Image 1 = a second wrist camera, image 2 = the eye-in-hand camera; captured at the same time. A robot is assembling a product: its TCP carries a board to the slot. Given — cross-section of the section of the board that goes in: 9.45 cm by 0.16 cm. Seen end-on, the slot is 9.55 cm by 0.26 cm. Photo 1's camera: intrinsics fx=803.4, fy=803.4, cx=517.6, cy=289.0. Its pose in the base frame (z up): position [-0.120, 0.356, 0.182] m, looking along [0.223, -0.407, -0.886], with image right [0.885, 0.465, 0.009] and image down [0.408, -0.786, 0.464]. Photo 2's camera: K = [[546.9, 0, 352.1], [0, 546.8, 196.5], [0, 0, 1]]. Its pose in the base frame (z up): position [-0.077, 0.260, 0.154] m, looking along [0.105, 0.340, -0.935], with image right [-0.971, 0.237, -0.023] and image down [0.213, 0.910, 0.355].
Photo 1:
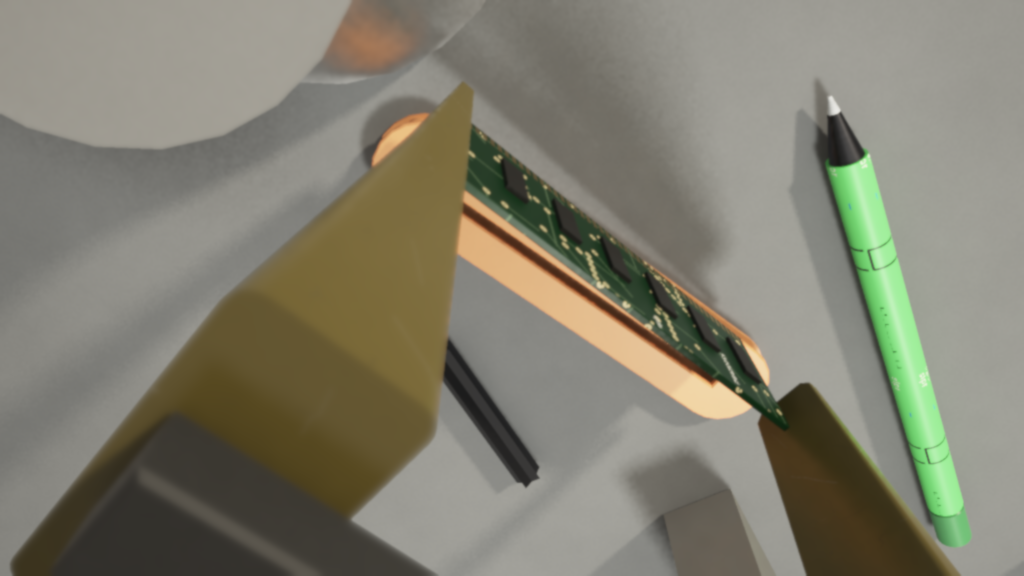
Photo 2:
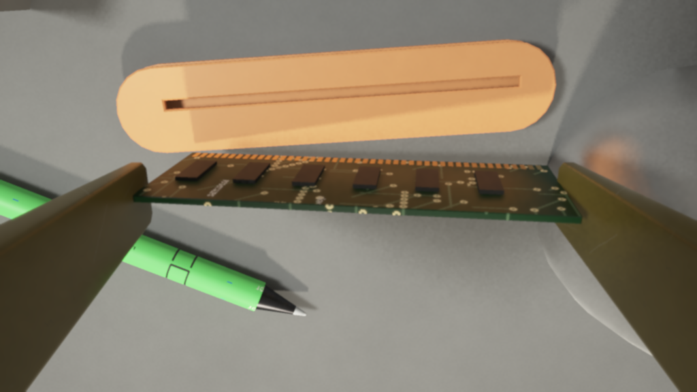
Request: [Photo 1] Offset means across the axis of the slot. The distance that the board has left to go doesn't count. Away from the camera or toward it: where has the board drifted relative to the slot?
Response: Toward it
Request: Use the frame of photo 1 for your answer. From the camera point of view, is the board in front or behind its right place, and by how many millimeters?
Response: In front, 15.0 mm
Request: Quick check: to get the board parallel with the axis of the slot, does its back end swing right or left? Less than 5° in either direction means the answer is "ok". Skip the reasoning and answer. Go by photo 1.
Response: ok
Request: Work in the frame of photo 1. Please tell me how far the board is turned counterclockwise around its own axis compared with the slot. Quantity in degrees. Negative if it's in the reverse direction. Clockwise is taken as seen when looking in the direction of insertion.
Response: -4
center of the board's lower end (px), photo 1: [605, 234]
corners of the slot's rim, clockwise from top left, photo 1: [419, 172], [714, 377], [707, 383], [413, 180]
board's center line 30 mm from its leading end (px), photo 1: [633, 304]
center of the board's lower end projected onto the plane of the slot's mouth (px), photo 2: [363, 153]
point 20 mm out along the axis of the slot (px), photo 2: [335, 109]
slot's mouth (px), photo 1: [574, 285]
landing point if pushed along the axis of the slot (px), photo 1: [602, 221]
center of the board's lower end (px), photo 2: [363, 161]
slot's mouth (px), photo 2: [339, 93]
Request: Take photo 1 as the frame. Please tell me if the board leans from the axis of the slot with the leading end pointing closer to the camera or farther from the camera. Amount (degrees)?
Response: closer, 5°
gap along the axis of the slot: 7.1 mm
